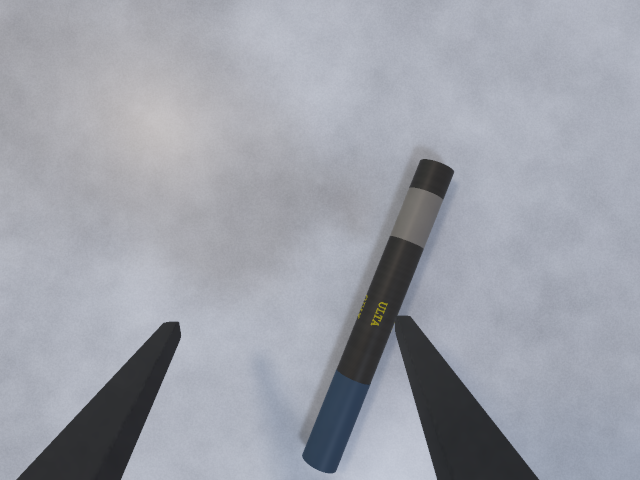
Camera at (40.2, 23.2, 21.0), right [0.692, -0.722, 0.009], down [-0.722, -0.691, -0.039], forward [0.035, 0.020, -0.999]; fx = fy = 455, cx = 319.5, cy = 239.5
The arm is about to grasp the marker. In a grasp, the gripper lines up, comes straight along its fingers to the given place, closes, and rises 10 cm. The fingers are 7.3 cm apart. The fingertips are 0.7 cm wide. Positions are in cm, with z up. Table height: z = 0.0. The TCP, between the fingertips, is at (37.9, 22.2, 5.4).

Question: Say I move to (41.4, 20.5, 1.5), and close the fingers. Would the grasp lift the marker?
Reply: No.

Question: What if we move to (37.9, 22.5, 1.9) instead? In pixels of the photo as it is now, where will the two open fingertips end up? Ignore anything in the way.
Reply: (200, 310) and (375, 306)

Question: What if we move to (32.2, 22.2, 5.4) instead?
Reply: (60, 453) and (278, 447)
